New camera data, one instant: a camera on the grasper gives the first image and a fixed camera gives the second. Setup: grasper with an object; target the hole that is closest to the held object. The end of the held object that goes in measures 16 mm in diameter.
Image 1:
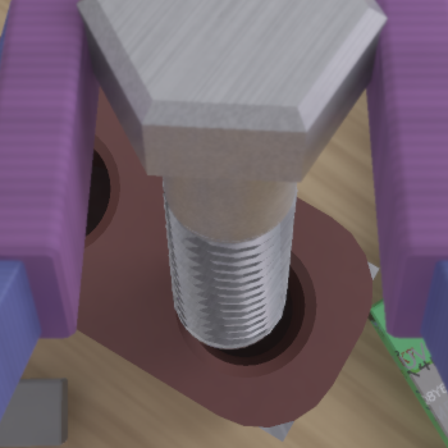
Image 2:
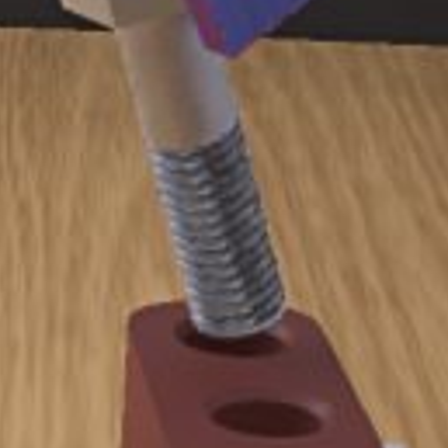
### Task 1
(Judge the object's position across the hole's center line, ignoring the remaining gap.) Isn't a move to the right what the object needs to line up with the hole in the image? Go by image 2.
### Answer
No
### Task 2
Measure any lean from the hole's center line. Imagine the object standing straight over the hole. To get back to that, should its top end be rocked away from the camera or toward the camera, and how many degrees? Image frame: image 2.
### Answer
Away from the camera, 13.4 degrees.
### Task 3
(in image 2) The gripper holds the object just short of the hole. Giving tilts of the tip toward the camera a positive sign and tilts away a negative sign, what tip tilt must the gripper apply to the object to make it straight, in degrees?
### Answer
+13.4°
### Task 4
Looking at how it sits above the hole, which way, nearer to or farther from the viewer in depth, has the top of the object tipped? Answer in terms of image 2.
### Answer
Toward the viewer
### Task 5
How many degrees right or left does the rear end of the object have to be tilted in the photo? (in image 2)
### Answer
15.8° right.
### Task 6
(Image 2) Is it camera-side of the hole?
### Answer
Yes.
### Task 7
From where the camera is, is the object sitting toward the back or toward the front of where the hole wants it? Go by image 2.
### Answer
front
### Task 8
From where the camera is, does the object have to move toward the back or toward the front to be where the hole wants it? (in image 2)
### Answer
back
